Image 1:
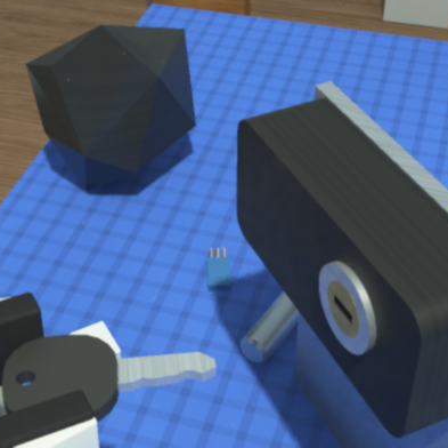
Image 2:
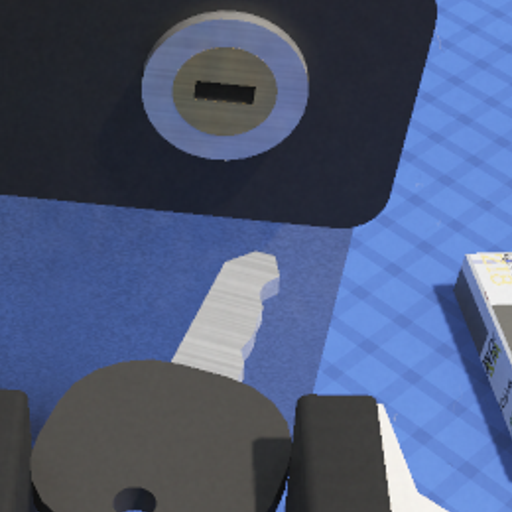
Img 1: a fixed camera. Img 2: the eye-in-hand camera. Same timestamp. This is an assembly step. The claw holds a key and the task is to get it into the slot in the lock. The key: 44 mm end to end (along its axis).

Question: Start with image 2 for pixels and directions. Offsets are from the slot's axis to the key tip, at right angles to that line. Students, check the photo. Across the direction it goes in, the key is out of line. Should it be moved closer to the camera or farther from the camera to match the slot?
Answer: Farther
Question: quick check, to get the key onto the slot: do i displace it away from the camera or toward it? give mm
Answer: away from the camera, 1 mm
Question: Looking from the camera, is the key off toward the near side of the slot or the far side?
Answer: Near side
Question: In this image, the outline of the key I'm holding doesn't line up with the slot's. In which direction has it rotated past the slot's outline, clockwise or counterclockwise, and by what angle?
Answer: Counterclockwise, 4.6°.
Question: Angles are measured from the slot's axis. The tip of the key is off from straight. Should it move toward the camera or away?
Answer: toward
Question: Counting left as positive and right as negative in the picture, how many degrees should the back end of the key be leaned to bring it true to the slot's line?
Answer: -17.9°
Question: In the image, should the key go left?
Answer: Yes
